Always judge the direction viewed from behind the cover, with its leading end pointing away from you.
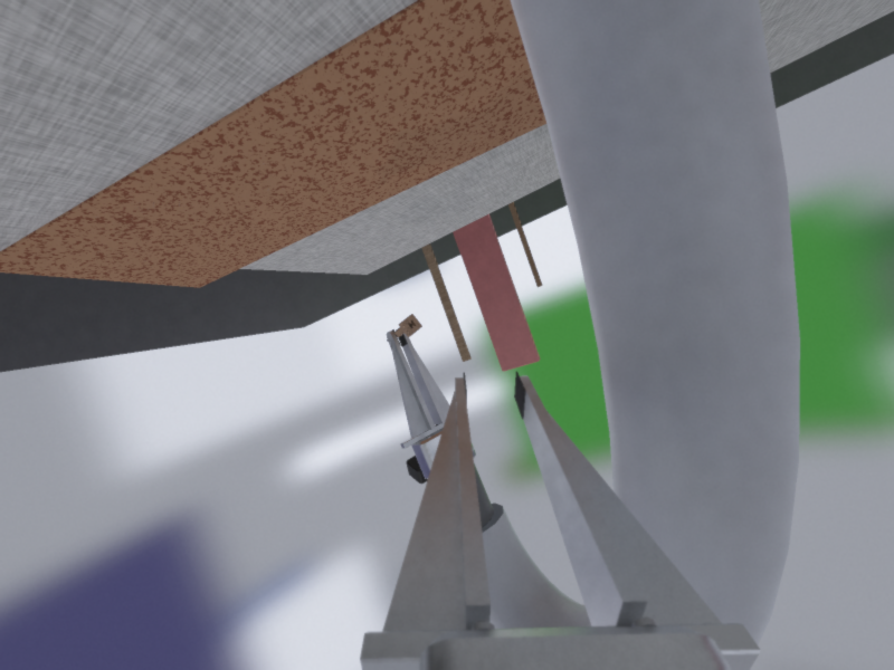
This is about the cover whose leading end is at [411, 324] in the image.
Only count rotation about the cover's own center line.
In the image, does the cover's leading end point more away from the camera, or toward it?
toward

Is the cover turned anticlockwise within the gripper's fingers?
no
